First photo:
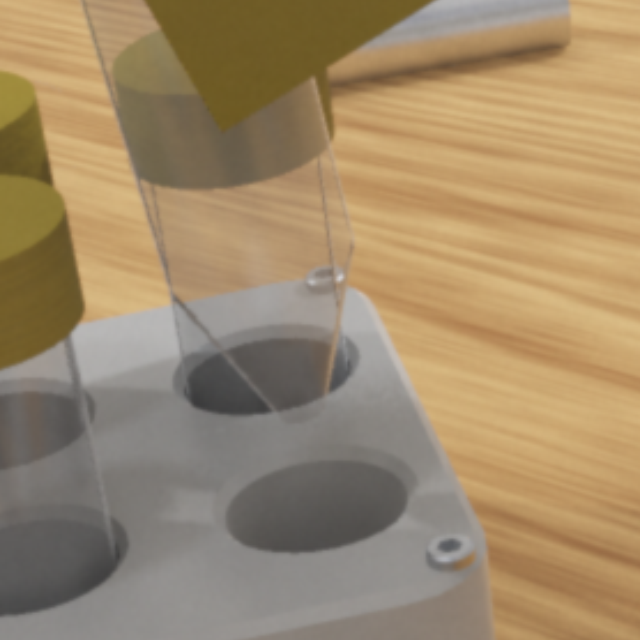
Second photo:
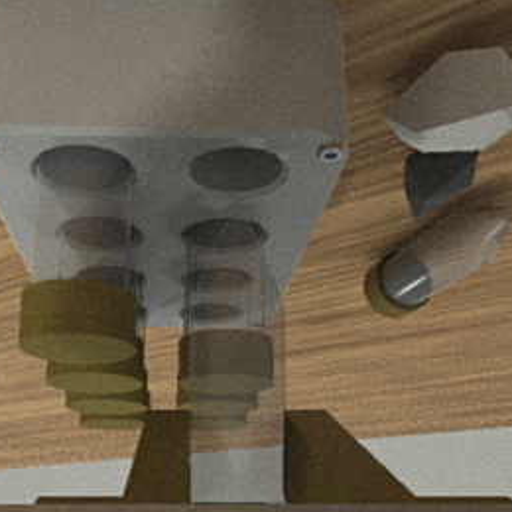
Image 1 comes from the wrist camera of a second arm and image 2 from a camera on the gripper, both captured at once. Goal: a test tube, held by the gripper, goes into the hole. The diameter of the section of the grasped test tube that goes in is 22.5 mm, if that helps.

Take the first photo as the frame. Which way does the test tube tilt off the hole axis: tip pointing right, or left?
right
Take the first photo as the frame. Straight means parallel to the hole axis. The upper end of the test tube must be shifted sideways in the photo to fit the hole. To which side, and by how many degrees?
Right, 7°
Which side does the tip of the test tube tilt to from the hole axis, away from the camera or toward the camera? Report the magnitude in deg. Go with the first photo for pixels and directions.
away, 1°
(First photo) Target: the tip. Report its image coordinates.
[302, 411]
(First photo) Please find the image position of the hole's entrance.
[314, 497]
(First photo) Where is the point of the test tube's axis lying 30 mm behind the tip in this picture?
[239, 187]
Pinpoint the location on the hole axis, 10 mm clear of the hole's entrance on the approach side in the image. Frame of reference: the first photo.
[304, 426]
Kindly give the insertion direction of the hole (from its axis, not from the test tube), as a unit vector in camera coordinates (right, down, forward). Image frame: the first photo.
[0.15, 0.78, 0.60]
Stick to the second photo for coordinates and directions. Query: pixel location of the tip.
[237, 221]
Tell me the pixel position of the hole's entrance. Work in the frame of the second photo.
[235, 175]
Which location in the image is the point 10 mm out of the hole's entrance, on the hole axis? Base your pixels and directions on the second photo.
[235, 213]
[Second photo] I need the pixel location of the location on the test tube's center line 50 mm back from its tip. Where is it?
[237, 428]
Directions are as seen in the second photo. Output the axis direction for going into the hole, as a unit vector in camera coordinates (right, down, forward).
[0.00, -0.98, 0.21]
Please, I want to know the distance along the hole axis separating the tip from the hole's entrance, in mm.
12.3 mm
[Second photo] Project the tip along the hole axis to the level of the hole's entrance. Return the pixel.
[236, 175]
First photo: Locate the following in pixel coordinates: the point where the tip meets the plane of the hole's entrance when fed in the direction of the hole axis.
[315, 498]
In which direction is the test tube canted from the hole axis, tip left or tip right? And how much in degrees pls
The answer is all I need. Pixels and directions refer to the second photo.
right, 1°
